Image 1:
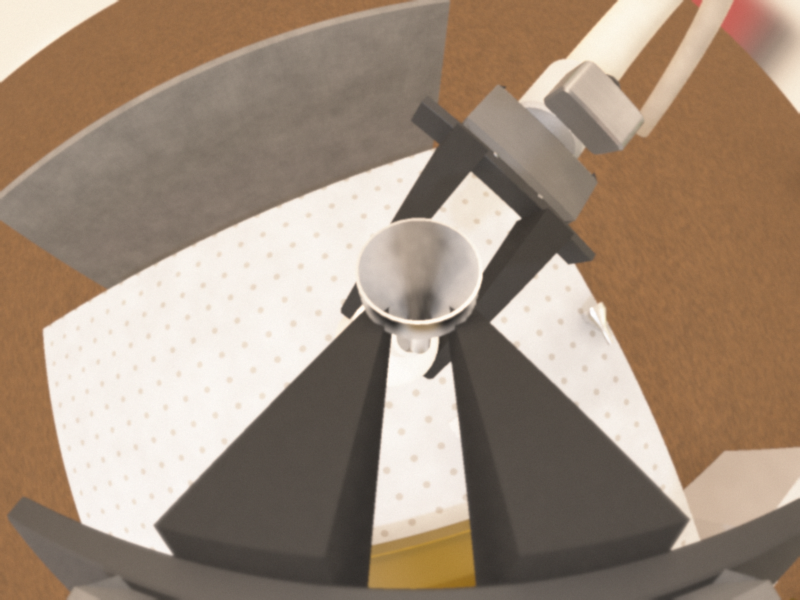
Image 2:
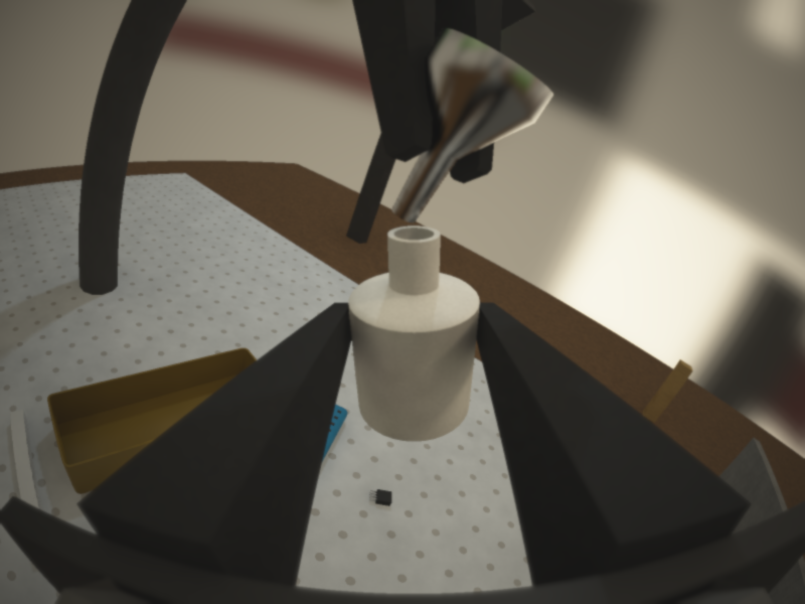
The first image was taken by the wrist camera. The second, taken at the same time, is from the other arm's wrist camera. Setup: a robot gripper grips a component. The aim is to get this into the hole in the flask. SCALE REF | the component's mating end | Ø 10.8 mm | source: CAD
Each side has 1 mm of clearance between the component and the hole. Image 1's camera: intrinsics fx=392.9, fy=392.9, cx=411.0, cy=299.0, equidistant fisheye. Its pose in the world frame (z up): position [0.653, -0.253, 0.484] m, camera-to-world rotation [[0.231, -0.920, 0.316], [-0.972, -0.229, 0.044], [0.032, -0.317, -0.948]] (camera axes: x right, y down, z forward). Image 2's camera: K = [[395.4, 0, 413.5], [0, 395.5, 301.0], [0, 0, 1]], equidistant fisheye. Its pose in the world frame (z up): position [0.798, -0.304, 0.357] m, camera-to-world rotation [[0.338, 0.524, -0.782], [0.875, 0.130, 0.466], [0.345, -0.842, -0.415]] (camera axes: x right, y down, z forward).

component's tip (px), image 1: (419,344)
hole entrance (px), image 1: (410,337)
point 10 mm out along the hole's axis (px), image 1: (419,336)
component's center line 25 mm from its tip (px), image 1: (419,316)
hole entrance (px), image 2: (414,233)
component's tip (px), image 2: (403,214)
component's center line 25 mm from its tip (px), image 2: (444,147)
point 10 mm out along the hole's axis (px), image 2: (414,203)
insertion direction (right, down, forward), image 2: [0.00, 0.88, 0.47]
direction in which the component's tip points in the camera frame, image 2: [-0.48, 0.72, 0.50]
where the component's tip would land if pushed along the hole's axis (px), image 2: (403,232)
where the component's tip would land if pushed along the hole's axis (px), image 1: (414,344)
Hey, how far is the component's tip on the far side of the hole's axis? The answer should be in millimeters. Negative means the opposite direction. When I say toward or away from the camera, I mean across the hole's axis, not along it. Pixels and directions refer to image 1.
1.5
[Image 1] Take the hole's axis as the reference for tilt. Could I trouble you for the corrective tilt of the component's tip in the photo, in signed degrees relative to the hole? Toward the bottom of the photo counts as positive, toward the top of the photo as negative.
-24°
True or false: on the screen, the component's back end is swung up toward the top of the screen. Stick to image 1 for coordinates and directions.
True
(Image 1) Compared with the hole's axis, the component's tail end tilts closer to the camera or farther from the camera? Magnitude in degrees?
19 deg closer
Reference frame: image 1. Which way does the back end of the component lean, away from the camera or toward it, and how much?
Toward the camera, 19 degrees.
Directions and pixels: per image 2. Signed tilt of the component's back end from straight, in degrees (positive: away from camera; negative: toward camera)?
-7°
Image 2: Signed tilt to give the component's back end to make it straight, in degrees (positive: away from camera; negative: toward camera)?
+7°
